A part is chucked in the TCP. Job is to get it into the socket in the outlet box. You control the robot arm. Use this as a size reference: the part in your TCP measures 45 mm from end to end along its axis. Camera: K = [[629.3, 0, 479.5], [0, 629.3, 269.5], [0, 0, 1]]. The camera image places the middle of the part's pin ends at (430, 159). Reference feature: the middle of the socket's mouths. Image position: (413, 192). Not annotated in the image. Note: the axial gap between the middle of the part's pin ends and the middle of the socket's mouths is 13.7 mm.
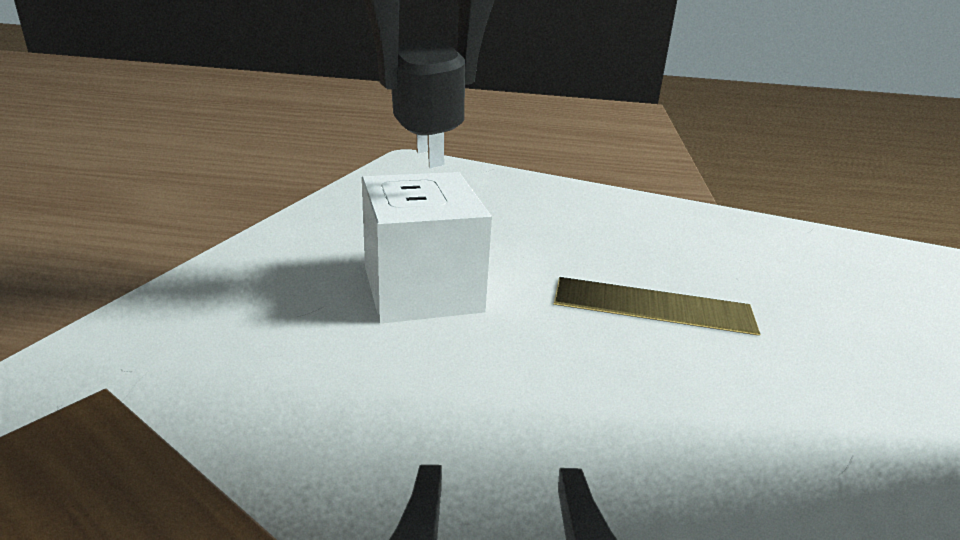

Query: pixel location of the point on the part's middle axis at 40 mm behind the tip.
(427, 65)
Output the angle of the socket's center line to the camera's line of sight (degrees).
69°
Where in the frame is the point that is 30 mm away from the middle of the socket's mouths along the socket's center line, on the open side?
(413, 121)
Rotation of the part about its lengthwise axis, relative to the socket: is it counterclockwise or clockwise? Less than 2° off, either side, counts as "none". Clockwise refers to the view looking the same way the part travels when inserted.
counterclockwise
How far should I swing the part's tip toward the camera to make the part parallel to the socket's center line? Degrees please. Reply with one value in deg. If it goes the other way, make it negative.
13
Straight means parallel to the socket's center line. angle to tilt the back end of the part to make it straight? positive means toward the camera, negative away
-13°
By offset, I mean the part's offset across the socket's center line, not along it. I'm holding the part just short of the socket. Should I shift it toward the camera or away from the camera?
I should shift it toward the camera.
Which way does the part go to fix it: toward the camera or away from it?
Toward the camera, 3.1 mm.
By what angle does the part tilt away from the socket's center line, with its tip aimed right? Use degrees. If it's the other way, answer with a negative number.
3
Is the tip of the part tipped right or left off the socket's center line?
right
